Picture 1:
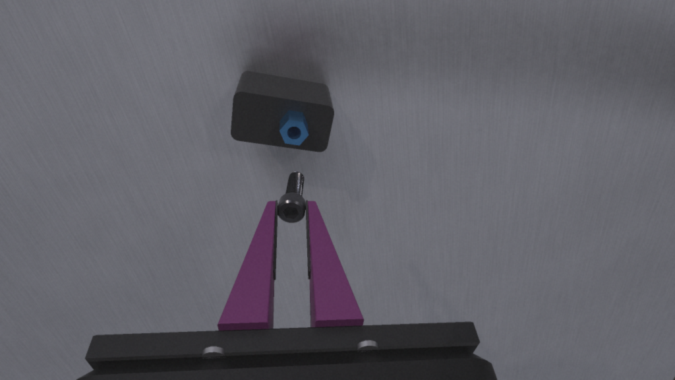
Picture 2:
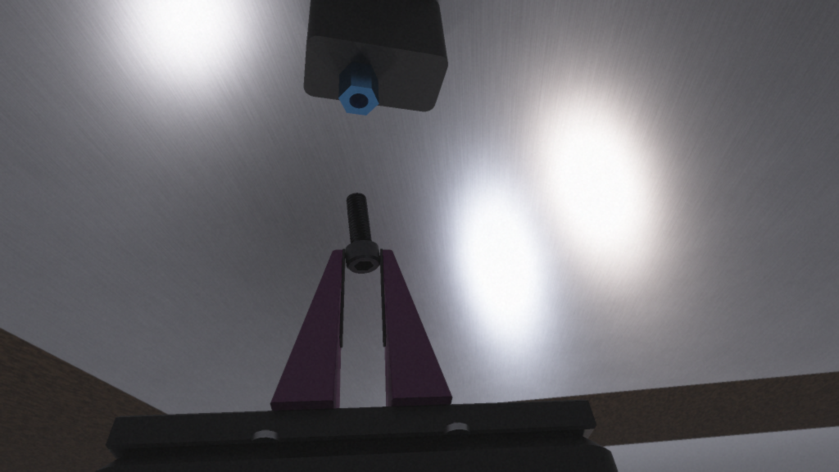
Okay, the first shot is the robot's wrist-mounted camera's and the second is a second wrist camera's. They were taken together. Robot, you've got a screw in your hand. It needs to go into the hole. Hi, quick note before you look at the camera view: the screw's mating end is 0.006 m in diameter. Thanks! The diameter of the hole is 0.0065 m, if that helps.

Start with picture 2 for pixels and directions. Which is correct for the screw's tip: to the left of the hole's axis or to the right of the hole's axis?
Left
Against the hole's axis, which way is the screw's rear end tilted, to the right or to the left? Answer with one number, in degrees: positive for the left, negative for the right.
-5
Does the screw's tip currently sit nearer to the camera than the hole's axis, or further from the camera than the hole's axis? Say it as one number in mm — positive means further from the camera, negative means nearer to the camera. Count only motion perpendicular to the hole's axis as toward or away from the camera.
0.2
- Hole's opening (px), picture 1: (294, 132)
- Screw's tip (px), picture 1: (296, 177)
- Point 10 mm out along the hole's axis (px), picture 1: (294, 142)
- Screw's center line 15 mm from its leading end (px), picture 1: (293, 199)
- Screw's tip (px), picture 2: (356, 198)
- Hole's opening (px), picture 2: (358, 101)
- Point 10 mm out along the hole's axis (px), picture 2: (358, 121)
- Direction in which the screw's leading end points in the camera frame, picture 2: [-0.15, -0.82, 0.55]
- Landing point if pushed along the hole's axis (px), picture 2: (356, 101)
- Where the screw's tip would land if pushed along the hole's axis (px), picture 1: (295, 132)
